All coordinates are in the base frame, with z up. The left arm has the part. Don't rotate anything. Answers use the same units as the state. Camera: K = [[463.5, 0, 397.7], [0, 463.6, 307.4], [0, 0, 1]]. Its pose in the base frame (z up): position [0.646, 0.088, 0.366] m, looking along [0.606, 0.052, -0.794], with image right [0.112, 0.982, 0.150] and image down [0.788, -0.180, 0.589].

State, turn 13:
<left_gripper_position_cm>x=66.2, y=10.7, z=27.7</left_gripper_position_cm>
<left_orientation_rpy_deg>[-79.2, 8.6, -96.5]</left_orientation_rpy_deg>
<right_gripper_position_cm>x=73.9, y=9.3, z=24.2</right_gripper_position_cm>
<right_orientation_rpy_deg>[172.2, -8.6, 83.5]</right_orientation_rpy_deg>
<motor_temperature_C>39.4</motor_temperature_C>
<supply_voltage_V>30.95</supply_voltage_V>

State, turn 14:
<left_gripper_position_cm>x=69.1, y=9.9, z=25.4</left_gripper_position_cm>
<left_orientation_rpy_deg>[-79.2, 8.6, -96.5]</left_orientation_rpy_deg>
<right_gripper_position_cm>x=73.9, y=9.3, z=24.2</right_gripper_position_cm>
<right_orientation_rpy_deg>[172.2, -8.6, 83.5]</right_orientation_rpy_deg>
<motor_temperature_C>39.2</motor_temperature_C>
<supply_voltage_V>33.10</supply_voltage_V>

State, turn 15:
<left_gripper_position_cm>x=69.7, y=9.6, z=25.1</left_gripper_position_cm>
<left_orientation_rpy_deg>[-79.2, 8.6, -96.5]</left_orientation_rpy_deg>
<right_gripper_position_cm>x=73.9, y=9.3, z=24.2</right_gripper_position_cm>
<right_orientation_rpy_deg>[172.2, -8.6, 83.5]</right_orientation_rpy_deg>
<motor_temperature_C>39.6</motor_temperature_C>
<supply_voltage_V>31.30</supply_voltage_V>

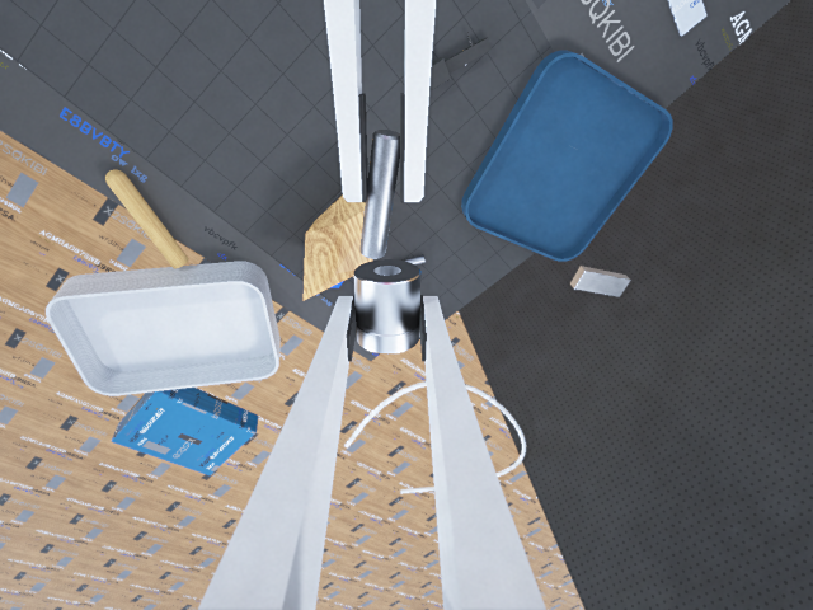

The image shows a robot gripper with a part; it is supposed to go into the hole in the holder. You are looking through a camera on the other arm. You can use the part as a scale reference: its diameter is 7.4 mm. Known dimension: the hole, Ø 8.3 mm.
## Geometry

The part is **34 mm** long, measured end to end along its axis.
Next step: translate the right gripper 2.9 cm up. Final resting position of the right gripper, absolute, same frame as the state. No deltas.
x=73.9, y=9.3, z=27.1
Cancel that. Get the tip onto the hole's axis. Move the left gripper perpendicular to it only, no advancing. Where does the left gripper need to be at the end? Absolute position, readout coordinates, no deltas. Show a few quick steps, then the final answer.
Now at x=69.7, y=9.6, z=25.1
Move by x=0.2, y=0.5, z=-0.7
x: 69.7 + 0.2 = 69.9
y: 9.6 + 0.5 = 10.1
z: 25.1 - 0.7 = 24.4
Answer: x=69.9, y=10.1, z=24.4
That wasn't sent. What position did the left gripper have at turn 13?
x=66.2, y=10.7, z=27.7
